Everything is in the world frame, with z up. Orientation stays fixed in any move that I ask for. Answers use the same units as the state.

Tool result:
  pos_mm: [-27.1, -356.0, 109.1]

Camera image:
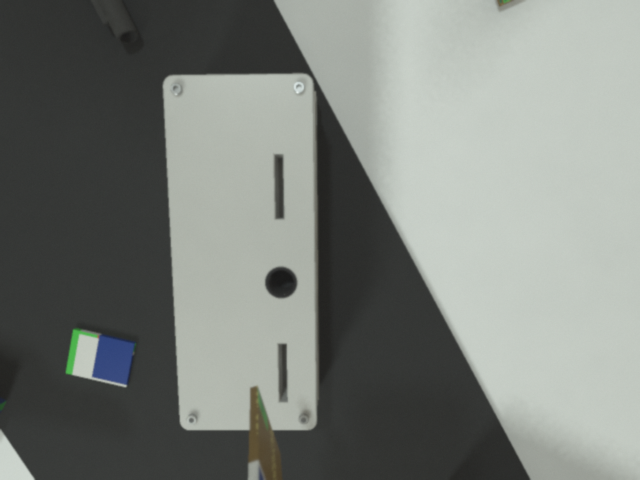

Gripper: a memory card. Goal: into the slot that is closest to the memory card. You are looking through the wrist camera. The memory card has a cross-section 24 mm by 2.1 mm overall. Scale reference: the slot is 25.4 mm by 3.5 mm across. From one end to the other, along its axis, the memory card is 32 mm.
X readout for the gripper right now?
-27.1 mm
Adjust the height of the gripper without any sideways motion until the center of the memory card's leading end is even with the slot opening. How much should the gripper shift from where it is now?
[0.0, 0.0, -47.4]
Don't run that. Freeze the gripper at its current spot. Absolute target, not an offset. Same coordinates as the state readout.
[-27.1, -356.0, 109.1]
